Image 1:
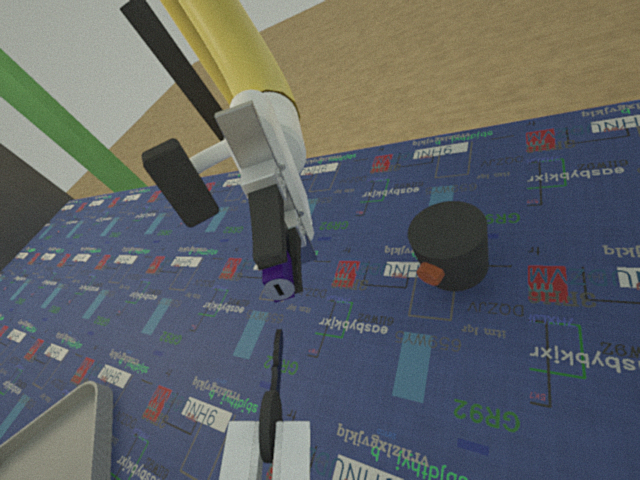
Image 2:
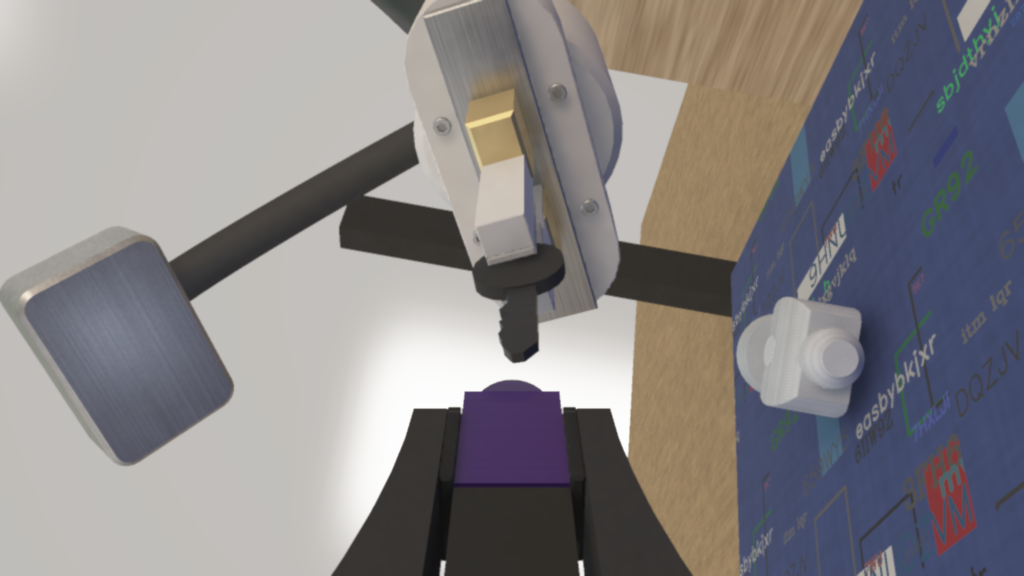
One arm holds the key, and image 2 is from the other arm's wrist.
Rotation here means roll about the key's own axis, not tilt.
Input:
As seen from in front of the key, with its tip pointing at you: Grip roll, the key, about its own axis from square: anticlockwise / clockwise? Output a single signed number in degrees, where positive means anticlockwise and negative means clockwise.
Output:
-7
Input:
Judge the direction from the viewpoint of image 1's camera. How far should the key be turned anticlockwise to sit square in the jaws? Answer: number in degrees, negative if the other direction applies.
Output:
-7
